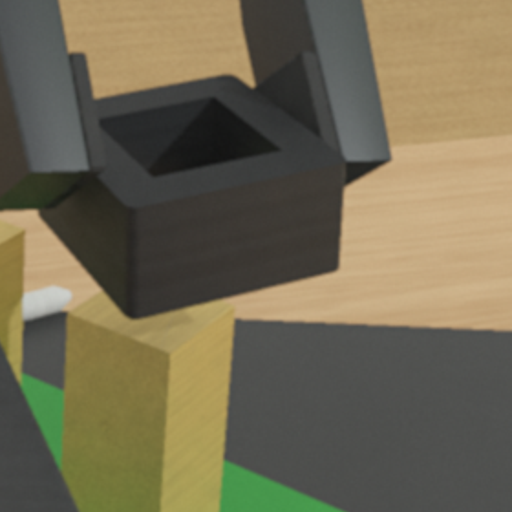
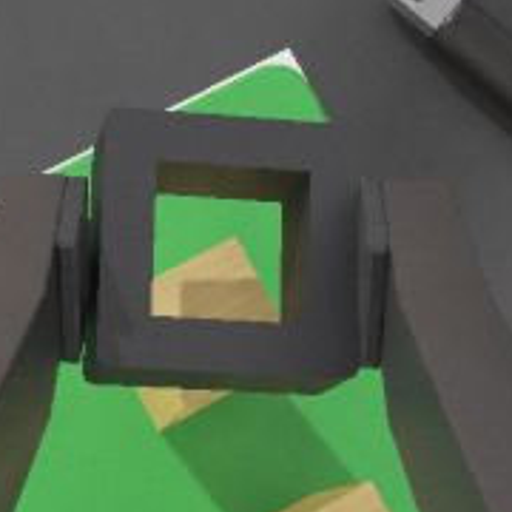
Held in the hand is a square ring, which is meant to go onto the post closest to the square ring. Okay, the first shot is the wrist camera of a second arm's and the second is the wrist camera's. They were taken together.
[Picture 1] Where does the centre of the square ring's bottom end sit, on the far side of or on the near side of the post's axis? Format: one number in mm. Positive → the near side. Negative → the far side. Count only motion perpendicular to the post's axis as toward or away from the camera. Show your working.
Lower end at (183, 241), post at (151, 309)
Gap along the axis ≈ 12.0 mm
Pushed straight on, it lands at (177, 323)
Its miss has a component of 11.8 px to the near side
Scale that way ≈ 3.68 px/mm
Offset = 11.8 / 3.68 = 3.2 mm
Final answer: 3.2
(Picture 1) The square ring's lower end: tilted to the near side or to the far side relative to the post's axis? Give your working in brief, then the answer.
If it were straight, the square ring would be seen about 64° from end-on
It's seen about 60° from end-on
Its upper end leans 64 - 60 = 4° to the near side, so its lower end points to the far side
Final answer: far side
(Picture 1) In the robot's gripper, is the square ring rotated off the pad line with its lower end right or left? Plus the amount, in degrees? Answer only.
right, 10°
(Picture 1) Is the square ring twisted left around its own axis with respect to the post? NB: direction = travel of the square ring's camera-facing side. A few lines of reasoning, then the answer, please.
Across its lower end, its midline runs from (78, 265) to (282, 219)
Matched to the post, that would run from (119, 290) to (241, 197)
So it's rolled about 31° left
Final answer: yes
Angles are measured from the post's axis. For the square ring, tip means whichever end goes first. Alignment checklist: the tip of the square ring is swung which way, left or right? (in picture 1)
right
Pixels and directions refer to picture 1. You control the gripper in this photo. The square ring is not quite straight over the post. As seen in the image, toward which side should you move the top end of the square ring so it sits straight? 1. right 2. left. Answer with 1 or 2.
1
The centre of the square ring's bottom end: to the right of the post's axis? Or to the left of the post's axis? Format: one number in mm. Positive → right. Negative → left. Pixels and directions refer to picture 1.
3.6
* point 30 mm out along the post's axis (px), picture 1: (164, 102)
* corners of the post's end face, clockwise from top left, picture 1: (67, 312), (134, 269), (235, 305), (170, 353)
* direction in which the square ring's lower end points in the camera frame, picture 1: [0.03, 0.92, 0.38]
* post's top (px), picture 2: (210, 320)
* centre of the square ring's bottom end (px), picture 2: (209, 268)
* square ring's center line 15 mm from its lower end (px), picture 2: (231, 242)
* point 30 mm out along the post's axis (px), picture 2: (239, 282)
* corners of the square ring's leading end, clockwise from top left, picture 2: (92, 142), (329, 159), (326, 396), (81, 384)
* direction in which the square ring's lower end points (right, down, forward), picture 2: [-0.18, 0.21, 0.96]
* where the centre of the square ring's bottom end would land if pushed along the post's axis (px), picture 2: (198, 284)
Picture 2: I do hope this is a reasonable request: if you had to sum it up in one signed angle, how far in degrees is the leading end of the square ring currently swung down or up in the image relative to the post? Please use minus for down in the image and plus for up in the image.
-2°
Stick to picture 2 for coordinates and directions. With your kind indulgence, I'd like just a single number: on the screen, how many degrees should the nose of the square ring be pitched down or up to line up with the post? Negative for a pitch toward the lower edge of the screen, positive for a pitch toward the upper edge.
+2°
